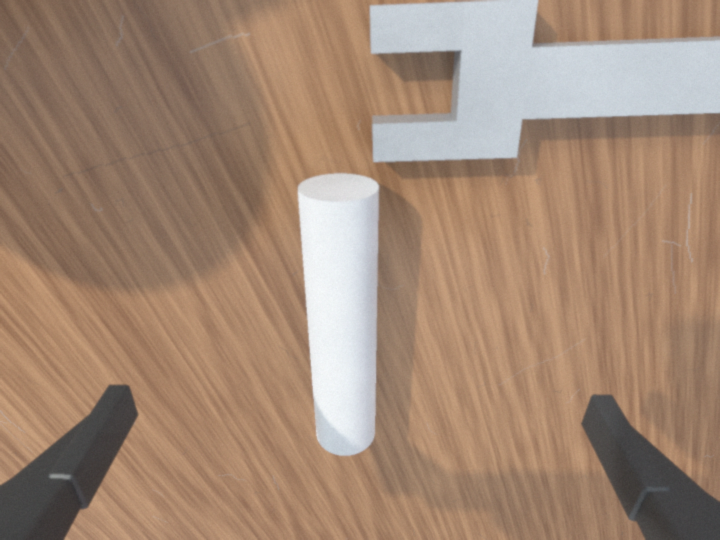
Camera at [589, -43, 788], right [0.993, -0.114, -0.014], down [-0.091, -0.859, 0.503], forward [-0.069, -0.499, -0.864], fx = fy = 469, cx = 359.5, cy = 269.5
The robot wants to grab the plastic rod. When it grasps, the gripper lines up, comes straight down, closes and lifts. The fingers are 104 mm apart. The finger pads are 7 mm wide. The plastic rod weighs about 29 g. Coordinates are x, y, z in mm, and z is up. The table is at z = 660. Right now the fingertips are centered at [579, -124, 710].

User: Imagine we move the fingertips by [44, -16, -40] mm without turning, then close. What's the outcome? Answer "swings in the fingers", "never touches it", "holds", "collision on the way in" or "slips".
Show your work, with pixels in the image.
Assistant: Open fingertips: [342, 332] and [672, 338]
Their height above the table: 10 mm
Way in: a finger hits the plastic rod at [338, 343].
Answer: collision on the way in
